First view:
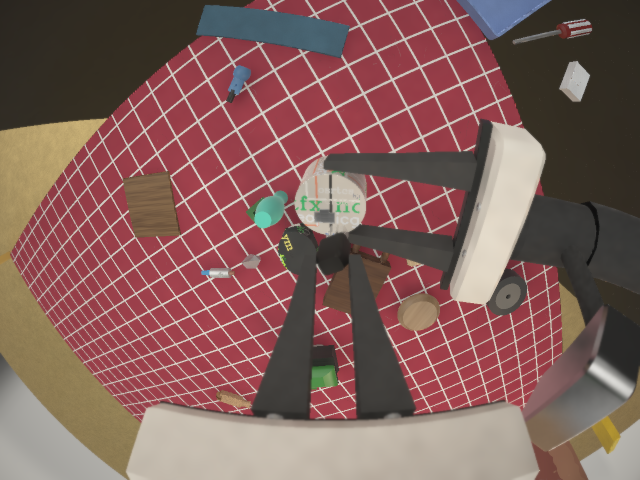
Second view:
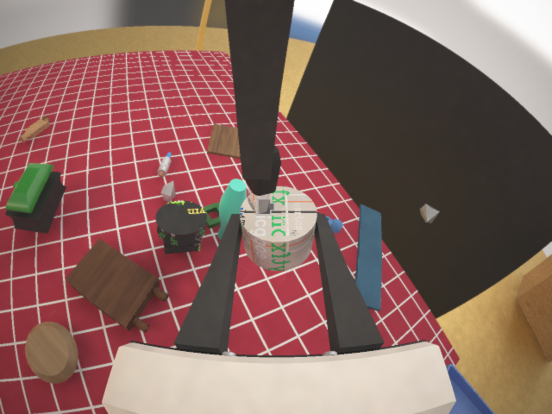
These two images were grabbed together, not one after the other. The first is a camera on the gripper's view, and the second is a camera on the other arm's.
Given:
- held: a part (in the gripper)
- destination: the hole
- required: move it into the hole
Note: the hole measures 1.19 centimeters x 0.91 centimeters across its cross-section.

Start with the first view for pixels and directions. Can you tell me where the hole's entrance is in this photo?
[324, 217]
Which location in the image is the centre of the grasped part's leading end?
[338, 231]
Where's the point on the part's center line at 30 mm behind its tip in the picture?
[332, 258]
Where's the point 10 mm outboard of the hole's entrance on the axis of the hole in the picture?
[322, 226]
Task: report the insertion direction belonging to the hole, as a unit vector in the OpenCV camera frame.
[0.13, -0.60, 0.79]
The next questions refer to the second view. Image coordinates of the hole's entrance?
[264, 206]
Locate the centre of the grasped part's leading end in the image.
[256, 206]
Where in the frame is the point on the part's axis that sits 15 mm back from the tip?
[259, 184]
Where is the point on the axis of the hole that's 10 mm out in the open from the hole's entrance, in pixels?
[263, 194]
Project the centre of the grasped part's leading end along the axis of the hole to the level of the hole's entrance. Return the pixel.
[257, 218]
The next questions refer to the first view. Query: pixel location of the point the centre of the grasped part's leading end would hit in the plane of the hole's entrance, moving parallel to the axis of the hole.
[339, 222]
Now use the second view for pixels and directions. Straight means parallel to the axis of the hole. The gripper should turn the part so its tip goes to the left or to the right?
So the tip goes to the right.
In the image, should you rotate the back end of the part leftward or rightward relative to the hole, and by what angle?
Leftward, 9°
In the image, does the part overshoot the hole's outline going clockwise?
No.
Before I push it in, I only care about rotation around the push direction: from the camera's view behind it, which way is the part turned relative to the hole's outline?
Counterclockwise
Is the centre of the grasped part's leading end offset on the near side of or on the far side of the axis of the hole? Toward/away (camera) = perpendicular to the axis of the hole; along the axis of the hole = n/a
Near side
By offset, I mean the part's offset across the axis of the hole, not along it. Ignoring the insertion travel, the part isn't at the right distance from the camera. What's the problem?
It's too close to the camera.
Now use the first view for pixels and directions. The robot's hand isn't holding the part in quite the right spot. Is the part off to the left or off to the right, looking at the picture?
It's off to the right.
